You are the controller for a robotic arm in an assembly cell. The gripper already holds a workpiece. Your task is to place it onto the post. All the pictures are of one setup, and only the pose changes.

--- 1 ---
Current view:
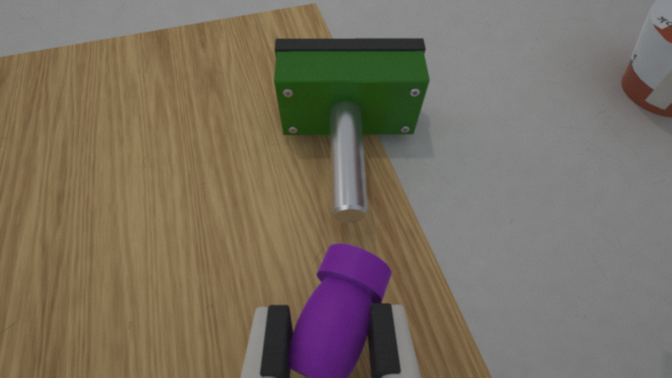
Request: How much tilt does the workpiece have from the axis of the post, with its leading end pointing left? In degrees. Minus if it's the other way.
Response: -24

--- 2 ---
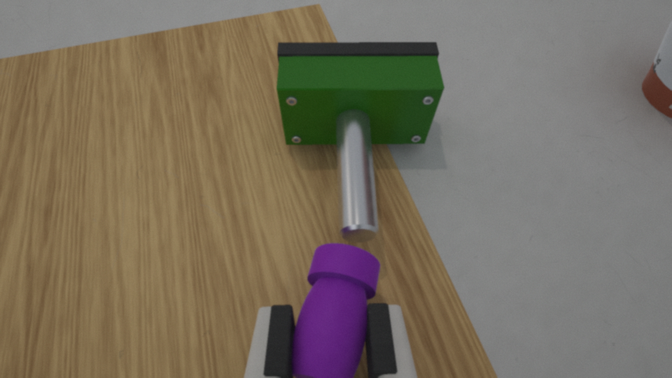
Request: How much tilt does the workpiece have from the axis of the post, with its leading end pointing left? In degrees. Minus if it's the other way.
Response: -14
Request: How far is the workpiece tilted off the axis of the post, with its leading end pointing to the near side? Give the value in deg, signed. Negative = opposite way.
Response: -4

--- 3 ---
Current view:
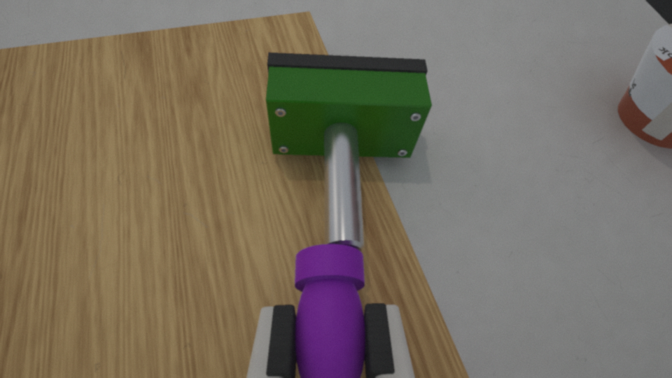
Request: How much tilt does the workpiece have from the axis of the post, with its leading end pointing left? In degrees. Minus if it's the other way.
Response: 0
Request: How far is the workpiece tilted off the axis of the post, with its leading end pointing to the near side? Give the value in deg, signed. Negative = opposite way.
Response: 0

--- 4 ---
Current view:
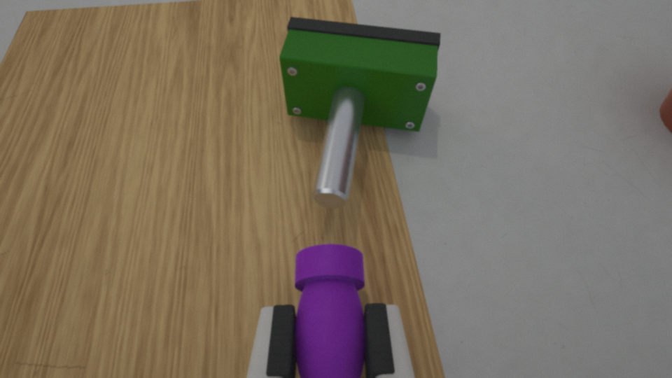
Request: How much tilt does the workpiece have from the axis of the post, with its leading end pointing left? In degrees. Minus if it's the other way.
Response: 10
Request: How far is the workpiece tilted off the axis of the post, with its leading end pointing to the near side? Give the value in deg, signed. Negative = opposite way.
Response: -1
